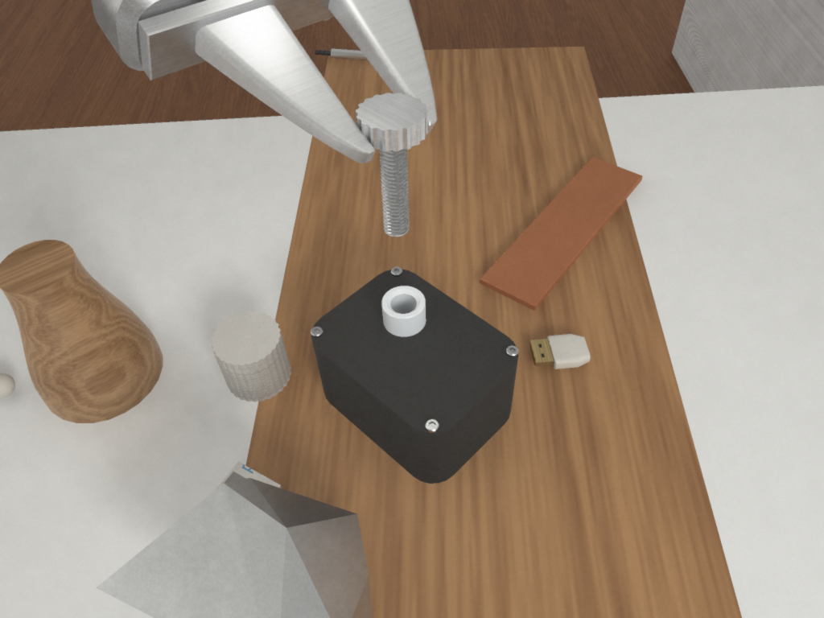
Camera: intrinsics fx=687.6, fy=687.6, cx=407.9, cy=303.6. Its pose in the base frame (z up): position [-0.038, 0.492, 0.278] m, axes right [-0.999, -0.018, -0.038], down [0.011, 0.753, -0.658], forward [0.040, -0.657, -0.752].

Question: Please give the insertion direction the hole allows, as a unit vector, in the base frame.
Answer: [0.00, 0.00, -1.00]

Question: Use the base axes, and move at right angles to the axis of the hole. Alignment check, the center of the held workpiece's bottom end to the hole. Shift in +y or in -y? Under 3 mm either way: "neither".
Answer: neither

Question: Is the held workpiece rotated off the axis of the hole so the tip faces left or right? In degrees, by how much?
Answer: 1 deg left

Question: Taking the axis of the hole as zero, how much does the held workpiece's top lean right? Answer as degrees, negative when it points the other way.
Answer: 1

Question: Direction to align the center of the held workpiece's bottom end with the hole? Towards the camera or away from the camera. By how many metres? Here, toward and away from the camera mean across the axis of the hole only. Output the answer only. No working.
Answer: 0.000 m

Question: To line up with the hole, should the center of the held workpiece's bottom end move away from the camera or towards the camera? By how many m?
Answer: 0.000 m

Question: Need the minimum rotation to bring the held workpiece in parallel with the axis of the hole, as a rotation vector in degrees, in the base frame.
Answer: [-3, 1, 0]

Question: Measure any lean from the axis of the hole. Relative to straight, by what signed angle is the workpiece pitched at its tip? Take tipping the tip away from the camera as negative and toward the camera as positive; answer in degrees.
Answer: +3°

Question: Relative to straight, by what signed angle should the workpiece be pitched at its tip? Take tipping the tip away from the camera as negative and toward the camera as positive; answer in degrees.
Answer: -3°

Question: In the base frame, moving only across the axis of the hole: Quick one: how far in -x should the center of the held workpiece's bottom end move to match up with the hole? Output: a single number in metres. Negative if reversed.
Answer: 0.001

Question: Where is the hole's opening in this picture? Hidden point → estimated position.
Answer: (403, 301)

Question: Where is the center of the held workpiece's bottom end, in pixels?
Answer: (396, 229)

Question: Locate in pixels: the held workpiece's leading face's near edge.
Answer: (397, 237)

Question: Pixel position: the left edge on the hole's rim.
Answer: (390, 302)

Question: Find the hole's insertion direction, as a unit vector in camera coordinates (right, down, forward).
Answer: [0.04, 0.66, 0.75]

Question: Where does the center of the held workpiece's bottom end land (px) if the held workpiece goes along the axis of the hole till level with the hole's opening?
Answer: (401, 301)

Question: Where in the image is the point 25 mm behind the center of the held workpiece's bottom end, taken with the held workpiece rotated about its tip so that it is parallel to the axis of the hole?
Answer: (392, 177)
